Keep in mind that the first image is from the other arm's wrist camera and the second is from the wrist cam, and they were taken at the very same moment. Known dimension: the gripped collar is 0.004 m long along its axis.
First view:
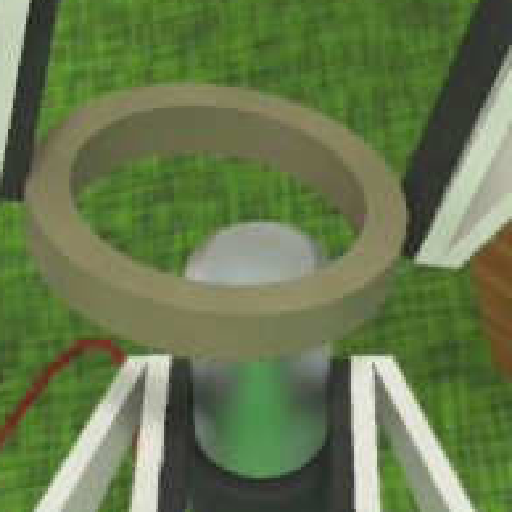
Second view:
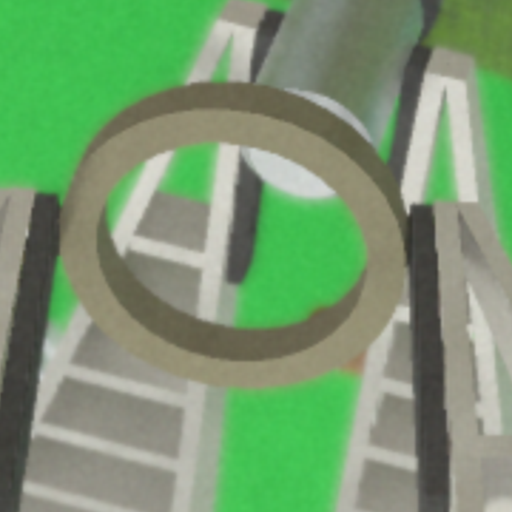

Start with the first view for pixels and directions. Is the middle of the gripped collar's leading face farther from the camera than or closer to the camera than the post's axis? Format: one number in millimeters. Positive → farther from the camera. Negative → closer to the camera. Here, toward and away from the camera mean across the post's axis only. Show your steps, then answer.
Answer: The first view: leading end at [213, 237], post at [259, 261]
The second view: leading end at [239, 225], post at [300, 157]
Let g be the gap along the axis, d the offset away from the first view's camera, and s the offset to the right in the first view
s ≈ -3.4 mm
In the first view it looks 1.7 mm out along the axis: 0.69 g + 0.73 d + 0.01 s = 1.7
In the second view it looks 6.9 mm out along the axis: 0.69 g - 0.7 d - 0.17 s = 6.9
Solving: g = 5.9 mm, d = -3.2 mm
=> -3.2
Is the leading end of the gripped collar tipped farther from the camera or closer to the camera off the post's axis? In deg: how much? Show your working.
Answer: If it were straight, the gripped collar would be seen about 44° from end-on
It's seen about 53° from end-on
Its rear end leans 53 - 44 = 9° farther from the camera, so its leading end points closer to the camera
=> 9 deg closer
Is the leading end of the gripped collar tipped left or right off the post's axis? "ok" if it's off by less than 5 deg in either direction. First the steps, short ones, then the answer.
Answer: Leading end at [213, 237]
10 mm back along its center line: [228, 124]
If it were straight, that would be at [209, 136]
The difference has a component of 19.4 px right
At about 14.44 px/mm, that's 19.4 / 14.44 = 1.3 mm
Its rear end leans asin(1.3 / 10) = 7° that way, so its leading end points left
=> left
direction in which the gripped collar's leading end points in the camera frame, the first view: [-0.16, 0.72, 0.68]
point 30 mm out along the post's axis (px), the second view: [190, 434]
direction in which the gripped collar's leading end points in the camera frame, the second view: [0.08, -0.60, 0.79]
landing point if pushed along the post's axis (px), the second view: [259, 177]
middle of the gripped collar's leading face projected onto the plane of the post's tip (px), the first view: [216, 291]
